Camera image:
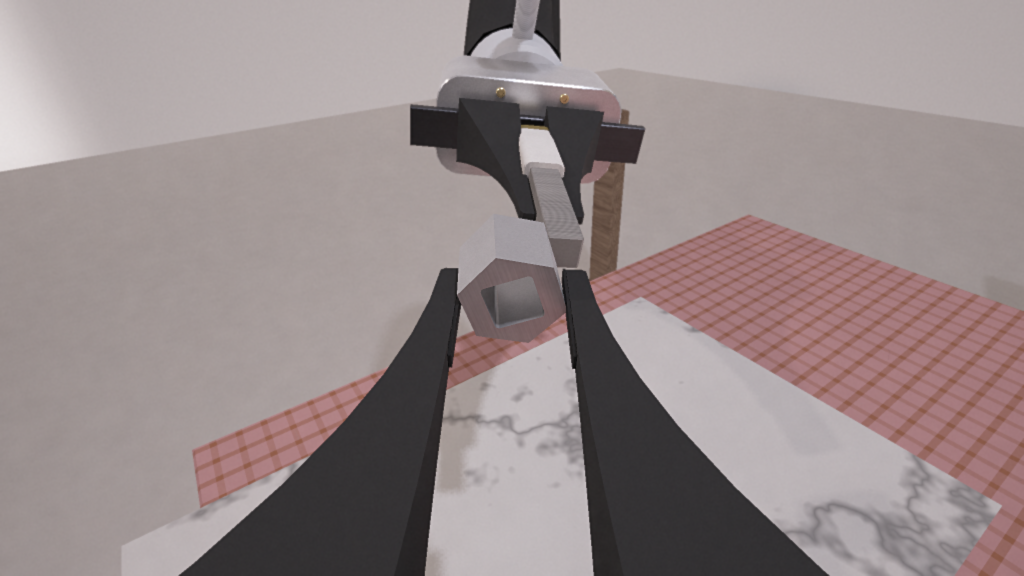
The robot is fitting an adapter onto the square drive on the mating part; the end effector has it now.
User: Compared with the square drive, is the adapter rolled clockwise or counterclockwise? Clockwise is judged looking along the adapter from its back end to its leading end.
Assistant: Counterclockwise
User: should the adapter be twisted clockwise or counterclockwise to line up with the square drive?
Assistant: clockwise
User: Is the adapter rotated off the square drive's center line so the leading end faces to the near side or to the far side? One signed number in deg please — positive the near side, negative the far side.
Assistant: 0
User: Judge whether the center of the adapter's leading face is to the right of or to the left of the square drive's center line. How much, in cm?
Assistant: 1.66 cm left
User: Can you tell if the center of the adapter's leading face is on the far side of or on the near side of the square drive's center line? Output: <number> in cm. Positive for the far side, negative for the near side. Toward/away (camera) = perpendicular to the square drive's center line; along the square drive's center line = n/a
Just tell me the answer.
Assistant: -1.87
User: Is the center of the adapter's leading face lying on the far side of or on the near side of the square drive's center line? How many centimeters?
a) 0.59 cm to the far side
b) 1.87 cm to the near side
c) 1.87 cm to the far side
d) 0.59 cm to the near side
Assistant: b
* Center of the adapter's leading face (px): (508, 255)
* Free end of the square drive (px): (563, 253)
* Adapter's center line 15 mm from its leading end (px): (511, 286)
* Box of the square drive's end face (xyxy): [545, 238, 582, 267]
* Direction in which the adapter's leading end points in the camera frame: [-0.06, -0.59, 0.81]
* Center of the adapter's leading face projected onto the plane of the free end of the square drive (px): (504, 215)
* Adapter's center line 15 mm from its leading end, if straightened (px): (512, 285)
